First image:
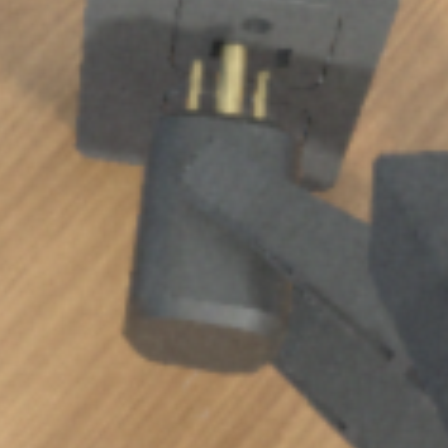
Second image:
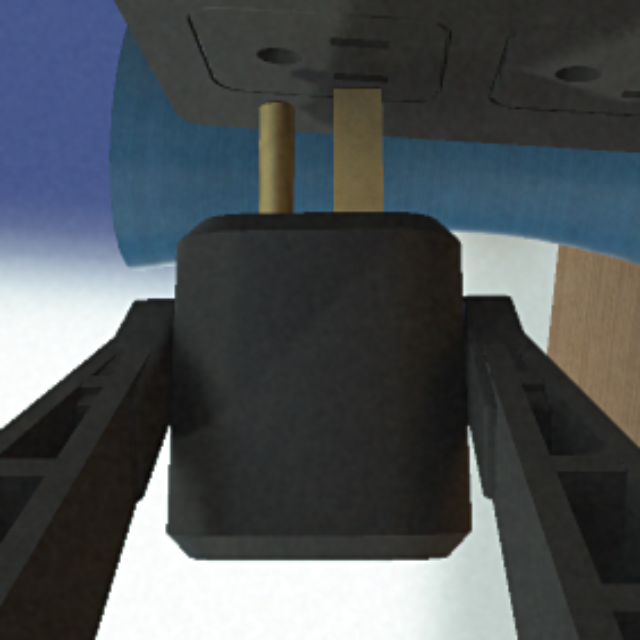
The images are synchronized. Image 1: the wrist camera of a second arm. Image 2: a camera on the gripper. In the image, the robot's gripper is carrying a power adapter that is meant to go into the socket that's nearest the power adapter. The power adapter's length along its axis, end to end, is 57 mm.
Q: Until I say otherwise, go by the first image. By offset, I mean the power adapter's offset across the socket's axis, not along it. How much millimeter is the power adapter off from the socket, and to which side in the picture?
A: 4 mm to the left
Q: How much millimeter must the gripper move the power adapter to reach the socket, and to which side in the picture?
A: 4 mm to the right
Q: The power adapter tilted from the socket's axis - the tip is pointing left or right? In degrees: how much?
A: 0°
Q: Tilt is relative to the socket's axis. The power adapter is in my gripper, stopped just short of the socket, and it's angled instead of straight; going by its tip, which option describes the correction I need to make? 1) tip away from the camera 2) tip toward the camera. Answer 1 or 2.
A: 1
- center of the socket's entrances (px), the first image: [252, 40]
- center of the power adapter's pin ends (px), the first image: [231, 60]
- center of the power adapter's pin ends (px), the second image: [320, 104]
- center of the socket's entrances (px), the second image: [322, 59]
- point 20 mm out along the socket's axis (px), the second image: [310, 203]
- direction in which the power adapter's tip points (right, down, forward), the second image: [-0.01, -0.96, 0.29]
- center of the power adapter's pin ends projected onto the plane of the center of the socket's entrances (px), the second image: [323, 68]
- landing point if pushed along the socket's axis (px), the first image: [234, 38]
